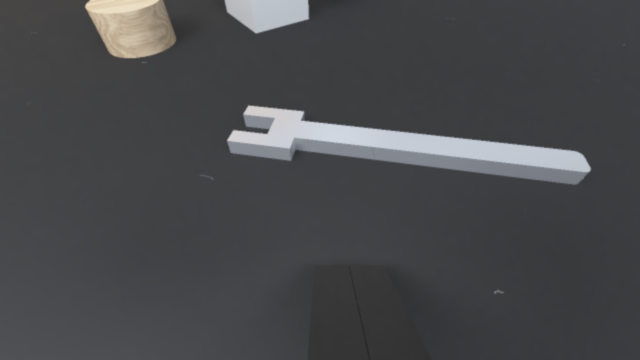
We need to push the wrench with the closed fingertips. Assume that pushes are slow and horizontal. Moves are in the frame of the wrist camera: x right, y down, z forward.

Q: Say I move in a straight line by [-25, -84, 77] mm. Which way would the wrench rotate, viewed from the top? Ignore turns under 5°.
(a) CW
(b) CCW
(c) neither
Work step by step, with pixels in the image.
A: The push goes from [348, 277] to [299, 112].
In the image, it goes mostly up.
The center of mass is at [382, 145].
The push's line passes left of the center of mass.
Pushing up, left of the center of mass, turns it clockwise.
Answer: a
